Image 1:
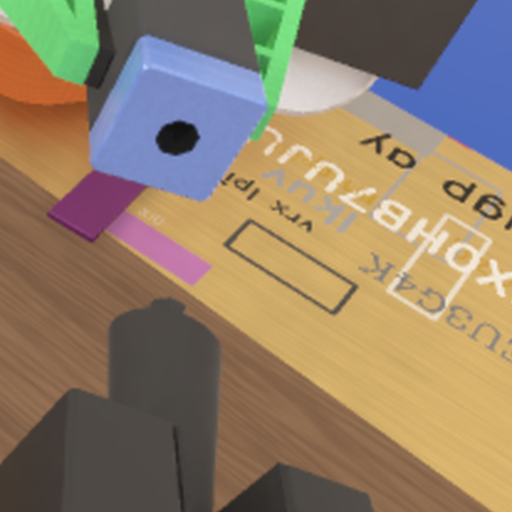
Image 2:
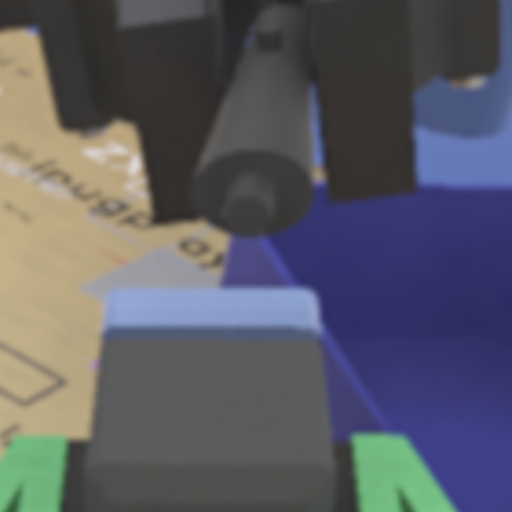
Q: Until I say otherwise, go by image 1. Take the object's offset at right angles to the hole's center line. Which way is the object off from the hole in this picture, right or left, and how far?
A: Left, 3.6 mm

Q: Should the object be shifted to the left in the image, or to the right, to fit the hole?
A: It should be shifted to the right.

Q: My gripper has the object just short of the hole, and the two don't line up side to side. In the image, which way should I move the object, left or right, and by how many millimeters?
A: Right, 3.6 mm

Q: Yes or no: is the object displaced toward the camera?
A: Yes

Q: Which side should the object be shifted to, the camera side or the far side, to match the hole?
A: The far side, 1.0 mm.

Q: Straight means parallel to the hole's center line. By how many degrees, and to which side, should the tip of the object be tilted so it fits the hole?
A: 5° to the left

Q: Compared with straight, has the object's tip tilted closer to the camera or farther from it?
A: Farther from the camera.

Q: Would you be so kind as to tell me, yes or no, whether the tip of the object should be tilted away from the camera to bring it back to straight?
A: No

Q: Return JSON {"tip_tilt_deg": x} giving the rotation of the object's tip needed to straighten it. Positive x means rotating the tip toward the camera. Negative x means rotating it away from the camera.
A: {"tip_tilt_deg": 3}
